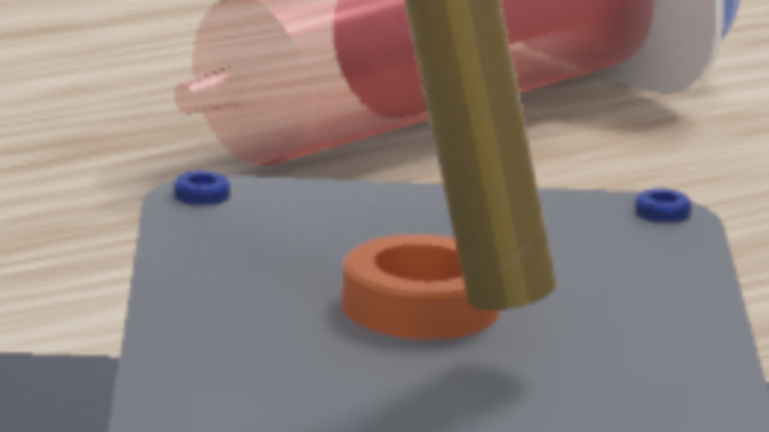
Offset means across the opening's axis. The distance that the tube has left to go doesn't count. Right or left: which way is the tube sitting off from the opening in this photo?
right

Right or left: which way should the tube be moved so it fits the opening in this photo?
left

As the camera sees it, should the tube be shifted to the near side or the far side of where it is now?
the far side

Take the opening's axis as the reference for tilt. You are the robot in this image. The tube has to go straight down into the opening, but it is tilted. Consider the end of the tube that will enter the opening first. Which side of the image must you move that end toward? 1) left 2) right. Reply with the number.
1

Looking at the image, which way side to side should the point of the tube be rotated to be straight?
Left

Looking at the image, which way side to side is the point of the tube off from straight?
Right
